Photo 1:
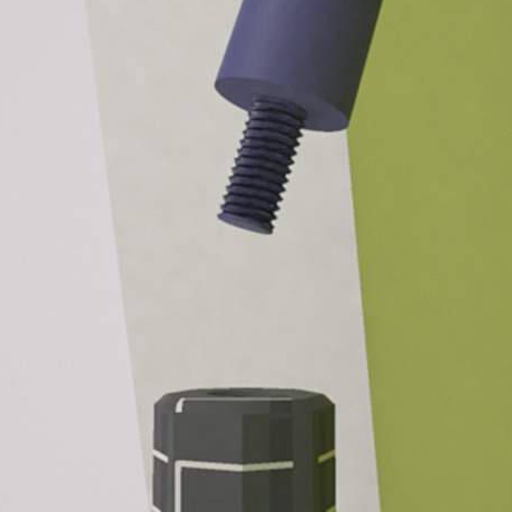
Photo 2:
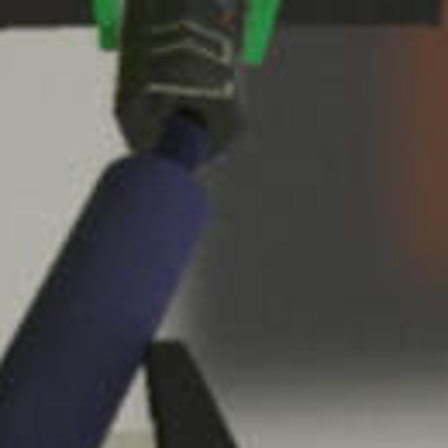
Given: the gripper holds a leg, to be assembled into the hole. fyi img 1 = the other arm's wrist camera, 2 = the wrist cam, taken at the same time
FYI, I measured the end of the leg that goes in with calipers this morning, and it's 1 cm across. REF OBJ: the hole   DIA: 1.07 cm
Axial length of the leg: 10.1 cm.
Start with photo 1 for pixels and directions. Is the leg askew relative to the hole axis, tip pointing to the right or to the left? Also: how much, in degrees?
left, 16.8 degrees
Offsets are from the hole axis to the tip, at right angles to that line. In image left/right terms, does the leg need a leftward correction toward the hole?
Yes
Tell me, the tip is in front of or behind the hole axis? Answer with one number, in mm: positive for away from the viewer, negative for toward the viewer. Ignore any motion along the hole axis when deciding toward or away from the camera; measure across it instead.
-18.2
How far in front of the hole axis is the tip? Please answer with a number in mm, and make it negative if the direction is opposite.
18.2
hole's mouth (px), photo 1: (239, 393)
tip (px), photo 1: (244, 226)
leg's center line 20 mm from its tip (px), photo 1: (279, 111)
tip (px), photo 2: (185, 138)
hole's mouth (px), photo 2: (183, 125)
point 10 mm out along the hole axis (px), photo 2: (182, 150)
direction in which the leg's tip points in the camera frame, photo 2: [0.37, -0.65, 0.66]
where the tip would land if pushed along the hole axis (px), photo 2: (185, 62)
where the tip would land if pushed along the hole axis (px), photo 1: (243, 403)
